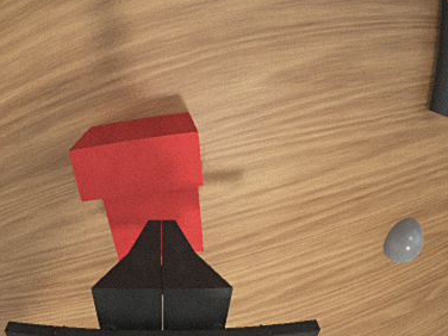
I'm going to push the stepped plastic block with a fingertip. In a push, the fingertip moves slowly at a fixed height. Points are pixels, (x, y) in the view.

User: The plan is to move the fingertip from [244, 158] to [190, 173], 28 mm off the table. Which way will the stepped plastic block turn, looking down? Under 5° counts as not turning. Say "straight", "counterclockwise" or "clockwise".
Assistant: straight
